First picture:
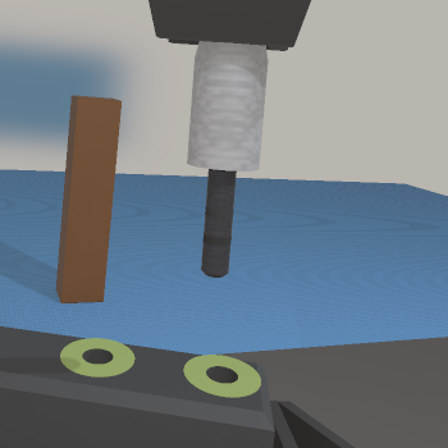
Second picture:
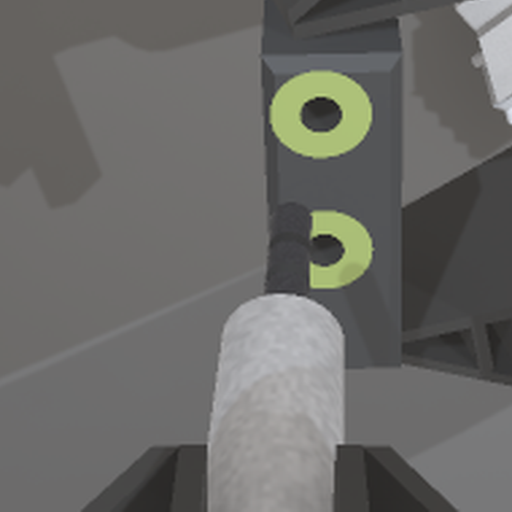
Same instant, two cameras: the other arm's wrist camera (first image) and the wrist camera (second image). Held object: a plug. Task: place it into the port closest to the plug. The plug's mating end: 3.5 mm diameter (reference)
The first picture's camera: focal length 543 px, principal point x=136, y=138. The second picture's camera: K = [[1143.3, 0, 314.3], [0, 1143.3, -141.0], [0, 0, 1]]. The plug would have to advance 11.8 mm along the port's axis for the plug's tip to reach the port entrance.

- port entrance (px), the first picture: x=222, y=374
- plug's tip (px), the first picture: x=214, y=274
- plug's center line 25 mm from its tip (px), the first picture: x=229, y=77
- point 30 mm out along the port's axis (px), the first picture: x=245, y=136
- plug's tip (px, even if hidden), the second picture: x=292, y=214
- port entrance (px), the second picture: x=321, y=114
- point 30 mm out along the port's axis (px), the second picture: x=325, y=361
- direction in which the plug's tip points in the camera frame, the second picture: [0.03, -0.38, 0.92]
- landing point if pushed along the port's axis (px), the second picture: x=293, y=133
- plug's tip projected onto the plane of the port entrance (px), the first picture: x=206, y=361
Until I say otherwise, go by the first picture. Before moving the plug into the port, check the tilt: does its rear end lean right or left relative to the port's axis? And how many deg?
left, 1 degree
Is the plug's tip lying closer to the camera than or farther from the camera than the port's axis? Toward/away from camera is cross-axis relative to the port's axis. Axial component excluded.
farther
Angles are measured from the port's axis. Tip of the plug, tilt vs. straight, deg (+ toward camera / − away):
2°
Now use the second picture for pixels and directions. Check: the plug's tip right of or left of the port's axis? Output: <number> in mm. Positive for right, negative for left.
-2.6
